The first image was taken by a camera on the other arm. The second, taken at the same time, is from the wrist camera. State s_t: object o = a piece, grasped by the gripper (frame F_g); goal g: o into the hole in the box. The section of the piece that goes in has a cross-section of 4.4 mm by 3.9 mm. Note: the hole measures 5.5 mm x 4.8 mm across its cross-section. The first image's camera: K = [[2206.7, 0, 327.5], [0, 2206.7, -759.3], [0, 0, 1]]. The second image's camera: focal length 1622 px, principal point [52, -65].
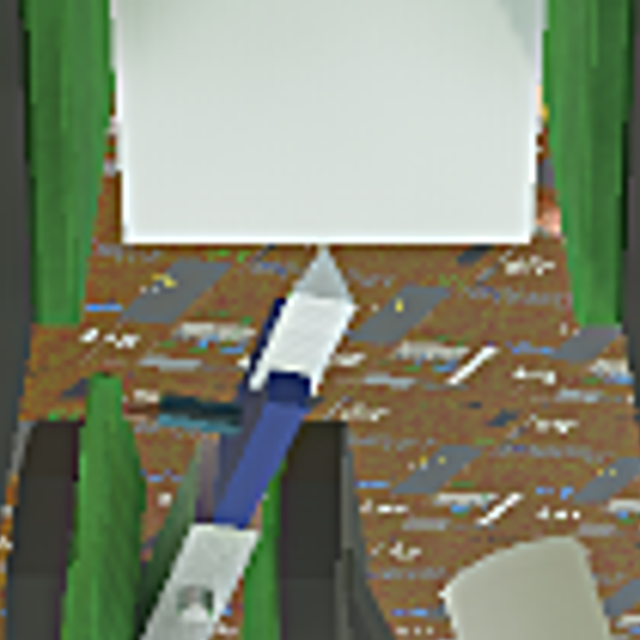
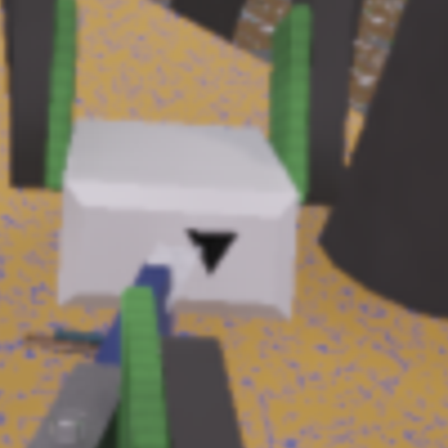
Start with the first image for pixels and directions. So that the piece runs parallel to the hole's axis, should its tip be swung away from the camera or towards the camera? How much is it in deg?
11 degrees away
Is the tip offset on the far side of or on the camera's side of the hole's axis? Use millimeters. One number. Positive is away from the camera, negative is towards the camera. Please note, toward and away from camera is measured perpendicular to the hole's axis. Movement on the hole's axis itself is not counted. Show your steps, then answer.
The first image: tip at [324, 280], hole at [382, 190]
The second image: tip at [179, 258], hole at [211, 246]
Let g be the gap along the axis, d the offset away from the first image's camera, and s the offset to the right in the first image
s ≈ -3.8 mm
In the first image it looks 5.6 mm out along the axis: 0.64 g - 0.77 d - 0.01 s = 5.6
In the second image it looks 0.3 mm out along the axis: 0.22 g + 0.93 d + 0.28 s = 0.3
Solving: g = 8.1 mm, d = -0.5 mm
Answer: -0.5
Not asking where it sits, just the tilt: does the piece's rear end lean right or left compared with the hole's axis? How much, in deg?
13 degrees left
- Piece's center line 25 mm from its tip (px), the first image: [246, 448]
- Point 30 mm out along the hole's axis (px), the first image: [377, 487]
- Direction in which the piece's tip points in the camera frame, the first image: [0.23, -0.77, -0.59]
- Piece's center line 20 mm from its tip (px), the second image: [134, 344]
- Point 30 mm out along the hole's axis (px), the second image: [231, 321]
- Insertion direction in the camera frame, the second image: [0.04, -0.03, 1.00]
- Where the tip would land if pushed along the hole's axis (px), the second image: [176, 241]
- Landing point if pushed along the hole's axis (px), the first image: [324, 195]
